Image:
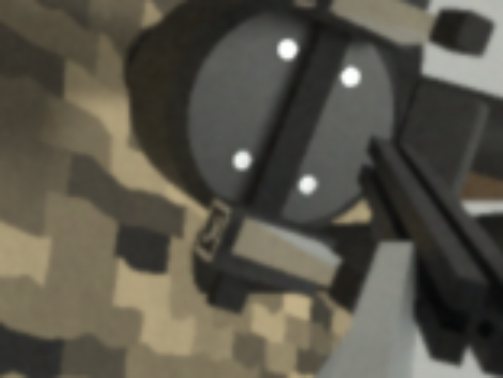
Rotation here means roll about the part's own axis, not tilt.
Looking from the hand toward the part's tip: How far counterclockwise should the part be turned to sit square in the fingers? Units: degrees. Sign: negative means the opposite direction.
20
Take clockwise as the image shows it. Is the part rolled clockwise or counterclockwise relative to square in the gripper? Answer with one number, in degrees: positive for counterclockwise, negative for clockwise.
-20
